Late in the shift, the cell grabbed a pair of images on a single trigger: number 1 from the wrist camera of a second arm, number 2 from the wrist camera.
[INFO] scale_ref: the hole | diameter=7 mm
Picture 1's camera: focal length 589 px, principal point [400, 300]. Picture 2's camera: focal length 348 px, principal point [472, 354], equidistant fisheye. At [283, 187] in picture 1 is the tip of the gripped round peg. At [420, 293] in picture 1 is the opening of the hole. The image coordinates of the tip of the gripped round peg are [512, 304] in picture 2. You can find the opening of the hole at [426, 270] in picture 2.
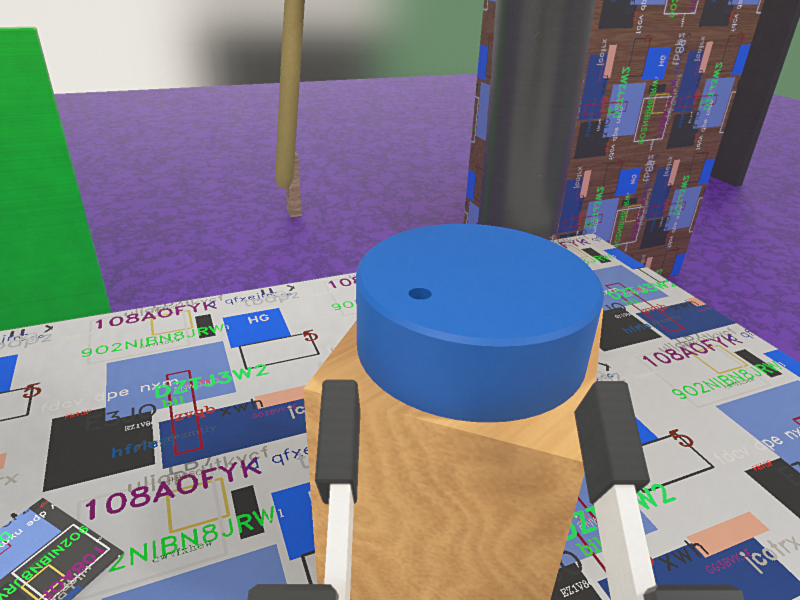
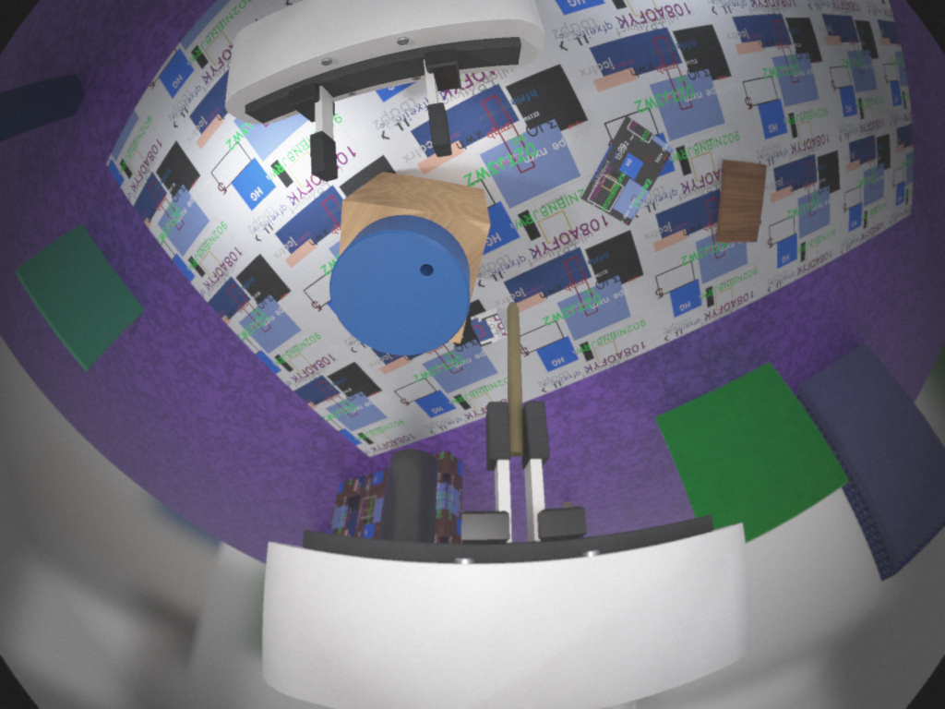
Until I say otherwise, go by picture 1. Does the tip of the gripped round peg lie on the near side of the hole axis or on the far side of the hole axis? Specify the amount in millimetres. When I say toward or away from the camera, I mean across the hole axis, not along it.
Far side, 11 mm
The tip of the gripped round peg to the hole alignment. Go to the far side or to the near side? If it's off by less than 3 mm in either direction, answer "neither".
Near side
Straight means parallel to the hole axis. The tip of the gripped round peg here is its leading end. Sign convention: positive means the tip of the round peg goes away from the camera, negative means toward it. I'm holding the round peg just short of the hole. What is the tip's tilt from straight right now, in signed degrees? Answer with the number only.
-14
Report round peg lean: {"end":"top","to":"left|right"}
{"end":"top","to":"right"}
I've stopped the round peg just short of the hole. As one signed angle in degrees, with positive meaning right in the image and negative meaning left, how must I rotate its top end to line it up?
-6°
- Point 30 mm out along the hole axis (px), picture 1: [425, 199]
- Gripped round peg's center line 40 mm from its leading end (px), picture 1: [292, 37]
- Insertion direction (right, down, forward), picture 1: [-0.03, 0.86, 0.52]
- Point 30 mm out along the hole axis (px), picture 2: [419, 298]
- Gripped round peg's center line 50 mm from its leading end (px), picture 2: [515, 404]
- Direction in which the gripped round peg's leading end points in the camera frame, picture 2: [0.05, -0.80, 0.59]
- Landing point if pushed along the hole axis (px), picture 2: [506, 275]
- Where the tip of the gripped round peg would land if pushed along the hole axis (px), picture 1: [290, 276]
